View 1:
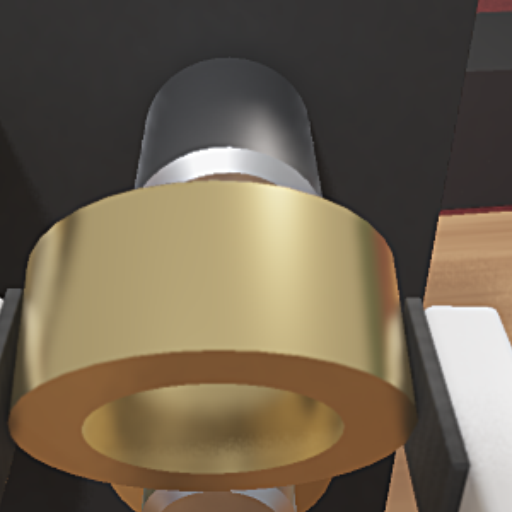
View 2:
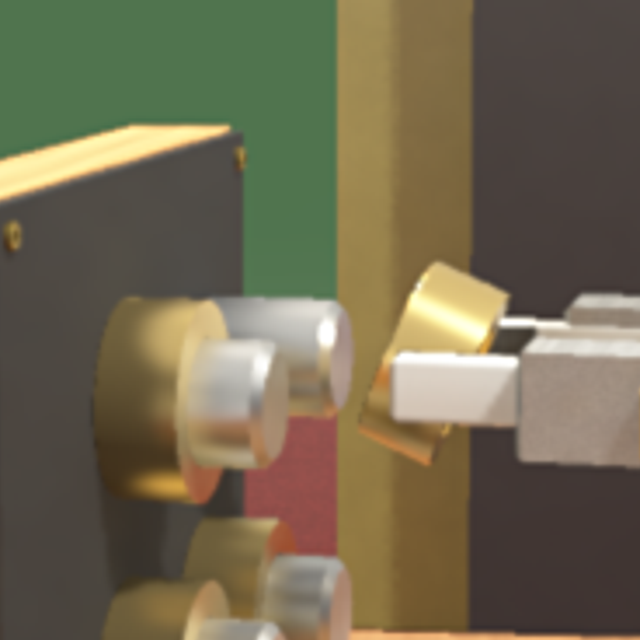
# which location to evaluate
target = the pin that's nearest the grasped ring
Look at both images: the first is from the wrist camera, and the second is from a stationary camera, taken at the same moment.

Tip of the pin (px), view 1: (227, 244)
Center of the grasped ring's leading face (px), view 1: (210, 283)
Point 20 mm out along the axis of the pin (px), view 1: (227, 359)
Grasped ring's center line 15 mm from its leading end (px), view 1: (212, 420)
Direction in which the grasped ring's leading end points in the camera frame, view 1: [-0.01, -0.82, 0.57]
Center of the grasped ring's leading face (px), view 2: (397, 346)
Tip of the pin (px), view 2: (341, 359)
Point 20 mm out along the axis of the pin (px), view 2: (436, 363)
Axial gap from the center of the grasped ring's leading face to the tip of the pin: 12.3 mm
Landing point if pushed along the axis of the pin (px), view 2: (339, 344)
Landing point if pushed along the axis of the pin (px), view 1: (212, 219)

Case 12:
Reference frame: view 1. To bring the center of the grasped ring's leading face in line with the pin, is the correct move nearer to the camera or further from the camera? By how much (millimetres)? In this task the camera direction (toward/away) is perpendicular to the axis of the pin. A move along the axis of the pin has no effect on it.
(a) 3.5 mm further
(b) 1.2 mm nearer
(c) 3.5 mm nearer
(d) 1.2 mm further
a

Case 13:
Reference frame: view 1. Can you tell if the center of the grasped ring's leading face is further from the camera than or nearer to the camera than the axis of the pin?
Nearer

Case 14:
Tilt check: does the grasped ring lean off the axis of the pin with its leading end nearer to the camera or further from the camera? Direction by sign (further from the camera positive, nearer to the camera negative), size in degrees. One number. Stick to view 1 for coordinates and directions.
-24

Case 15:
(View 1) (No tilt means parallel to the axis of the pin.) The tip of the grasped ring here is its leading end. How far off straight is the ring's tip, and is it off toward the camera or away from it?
24°, toward the camera

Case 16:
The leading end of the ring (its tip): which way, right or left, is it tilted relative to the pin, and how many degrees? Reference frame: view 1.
Left, 2°

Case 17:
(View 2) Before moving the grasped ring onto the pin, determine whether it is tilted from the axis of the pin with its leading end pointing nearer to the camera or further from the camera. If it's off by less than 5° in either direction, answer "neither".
Nearer

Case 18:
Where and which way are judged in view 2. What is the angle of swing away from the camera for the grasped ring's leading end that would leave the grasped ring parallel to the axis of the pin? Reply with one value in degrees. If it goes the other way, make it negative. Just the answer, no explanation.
6
